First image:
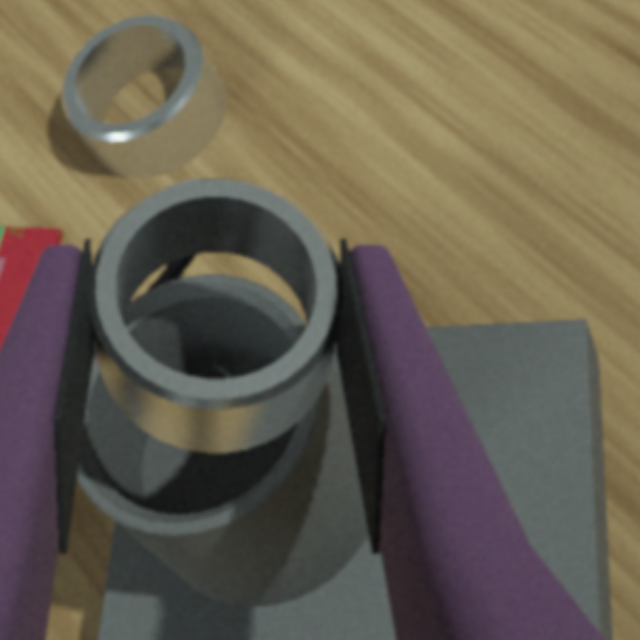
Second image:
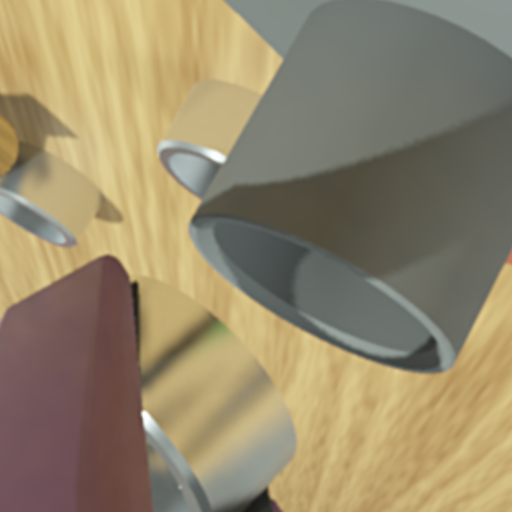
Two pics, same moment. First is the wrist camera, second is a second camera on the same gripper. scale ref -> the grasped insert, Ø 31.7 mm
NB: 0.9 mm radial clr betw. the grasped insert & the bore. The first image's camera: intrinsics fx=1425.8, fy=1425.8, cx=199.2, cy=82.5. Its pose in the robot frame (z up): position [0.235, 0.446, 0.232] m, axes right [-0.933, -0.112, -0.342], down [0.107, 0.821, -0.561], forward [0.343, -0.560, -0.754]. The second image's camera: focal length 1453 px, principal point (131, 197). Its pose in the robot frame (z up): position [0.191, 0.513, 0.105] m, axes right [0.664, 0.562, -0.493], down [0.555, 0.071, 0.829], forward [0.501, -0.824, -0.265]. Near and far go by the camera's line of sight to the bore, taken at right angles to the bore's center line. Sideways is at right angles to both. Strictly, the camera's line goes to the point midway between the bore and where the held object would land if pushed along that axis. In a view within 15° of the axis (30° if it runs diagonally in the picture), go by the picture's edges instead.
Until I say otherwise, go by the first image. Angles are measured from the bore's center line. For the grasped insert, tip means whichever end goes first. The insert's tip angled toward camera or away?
away
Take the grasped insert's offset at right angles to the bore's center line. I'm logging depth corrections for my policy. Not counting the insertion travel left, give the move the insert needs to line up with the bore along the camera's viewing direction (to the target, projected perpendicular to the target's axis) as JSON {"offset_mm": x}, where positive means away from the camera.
{"offset_mm": 6.5}
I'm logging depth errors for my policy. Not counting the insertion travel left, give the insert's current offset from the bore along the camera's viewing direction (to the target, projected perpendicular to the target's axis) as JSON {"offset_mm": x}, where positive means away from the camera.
{"offset_mm": -6.5}
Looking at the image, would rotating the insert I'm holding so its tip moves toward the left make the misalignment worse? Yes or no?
Yes
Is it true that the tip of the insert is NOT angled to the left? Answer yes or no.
no
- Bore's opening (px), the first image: (188, 396)
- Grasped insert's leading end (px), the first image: (214, 336)
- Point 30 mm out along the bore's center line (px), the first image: (107, 304)
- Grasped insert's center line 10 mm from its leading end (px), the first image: (215, 304)
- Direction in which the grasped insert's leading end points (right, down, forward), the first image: [0.00, 0.56, 0.83]
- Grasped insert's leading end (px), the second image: (200, 373)
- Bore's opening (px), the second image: (316, 297)
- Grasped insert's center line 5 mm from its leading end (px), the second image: (174, 398)
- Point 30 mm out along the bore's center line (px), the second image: (209, 495)
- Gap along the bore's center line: 17.8 mm
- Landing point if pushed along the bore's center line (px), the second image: (265, 256)
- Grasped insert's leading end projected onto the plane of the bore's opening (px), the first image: (256, 390)
